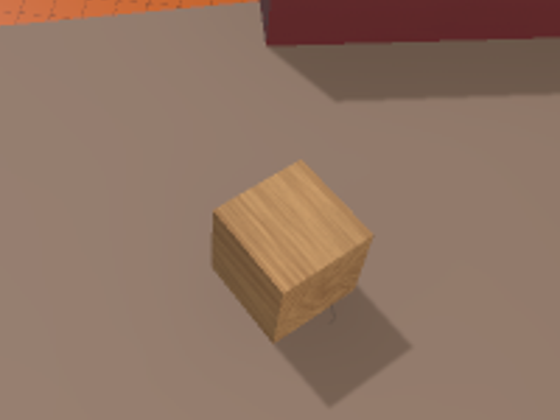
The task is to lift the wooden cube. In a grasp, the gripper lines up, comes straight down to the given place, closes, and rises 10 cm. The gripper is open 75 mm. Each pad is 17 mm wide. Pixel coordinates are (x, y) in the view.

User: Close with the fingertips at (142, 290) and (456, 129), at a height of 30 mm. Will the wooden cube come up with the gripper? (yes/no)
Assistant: no
